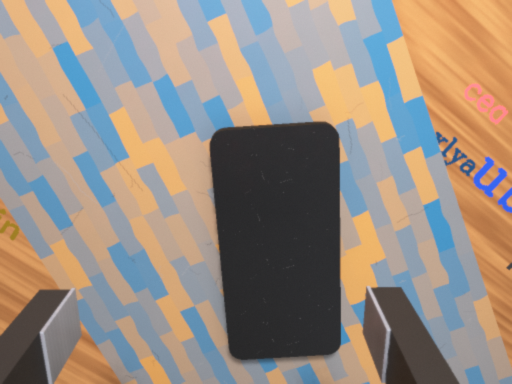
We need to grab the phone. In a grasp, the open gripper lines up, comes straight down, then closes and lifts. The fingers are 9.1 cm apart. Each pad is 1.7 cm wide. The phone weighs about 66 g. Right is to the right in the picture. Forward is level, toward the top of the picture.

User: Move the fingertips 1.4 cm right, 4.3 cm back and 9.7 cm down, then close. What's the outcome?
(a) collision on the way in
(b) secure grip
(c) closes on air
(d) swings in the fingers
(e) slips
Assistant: c
